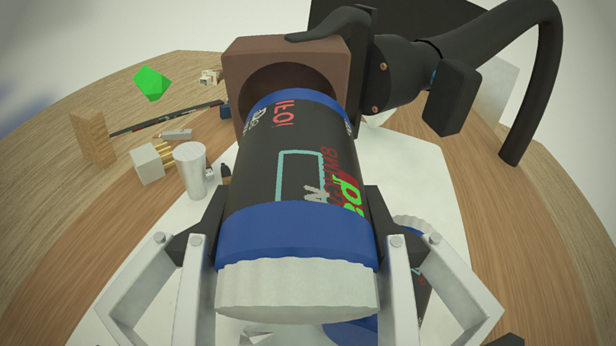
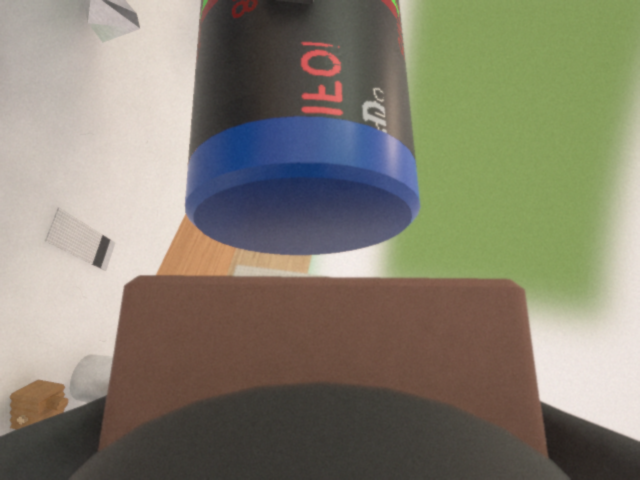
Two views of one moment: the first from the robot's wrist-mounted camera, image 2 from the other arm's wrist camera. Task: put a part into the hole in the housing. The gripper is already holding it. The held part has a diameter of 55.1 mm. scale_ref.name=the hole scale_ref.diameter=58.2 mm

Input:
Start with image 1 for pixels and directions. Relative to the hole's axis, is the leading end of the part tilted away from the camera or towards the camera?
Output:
Towards

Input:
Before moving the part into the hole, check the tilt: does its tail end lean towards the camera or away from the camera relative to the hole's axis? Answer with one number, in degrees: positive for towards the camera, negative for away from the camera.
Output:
-2

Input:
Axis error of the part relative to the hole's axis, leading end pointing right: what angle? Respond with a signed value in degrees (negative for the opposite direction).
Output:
0

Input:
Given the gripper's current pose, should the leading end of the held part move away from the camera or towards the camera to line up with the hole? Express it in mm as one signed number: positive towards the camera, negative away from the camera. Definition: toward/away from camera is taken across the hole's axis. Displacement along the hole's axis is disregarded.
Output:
+2.7

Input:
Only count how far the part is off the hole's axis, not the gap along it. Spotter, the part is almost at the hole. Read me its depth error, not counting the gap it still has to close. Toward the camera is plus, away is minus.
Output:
-2.7 mm
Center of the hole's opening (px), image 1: (287, 108)
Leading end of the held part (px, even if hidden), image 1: (297, 131)
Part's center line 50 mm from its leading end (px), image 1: (296, 214)
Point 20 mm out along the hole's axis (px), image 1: (285, 128)
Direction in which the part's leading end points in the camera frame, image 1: [-0.03, -0.75, 0.66]
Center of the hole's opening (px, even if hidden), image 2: (316, 308)
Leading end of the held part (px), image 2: (303, 225)
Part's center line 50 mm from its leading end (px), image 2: (301, 54)
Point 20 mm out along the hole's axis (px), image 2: (317, 229)
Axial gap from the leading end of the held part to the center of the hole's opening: 18.8 mm
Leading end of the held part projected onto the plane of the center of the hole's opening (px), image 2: (301, 303)
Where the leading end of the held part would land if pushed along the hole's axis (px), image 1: (298, 112)

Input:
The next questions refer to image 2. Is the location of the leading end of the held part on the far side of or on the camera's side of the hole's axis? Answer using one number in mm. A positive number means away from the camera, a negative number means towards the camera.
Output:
-6.1

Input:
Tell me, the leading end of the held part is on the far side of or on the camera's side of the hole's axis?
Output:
Camera's side
